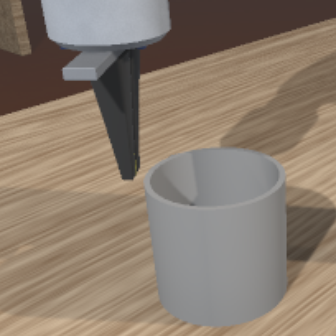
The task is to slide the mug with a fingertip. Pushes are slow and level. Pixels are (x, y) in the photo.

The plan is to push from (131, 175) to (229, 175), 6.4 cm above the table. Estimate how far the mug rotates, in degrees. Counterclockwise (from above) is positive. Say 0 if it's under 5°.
-28
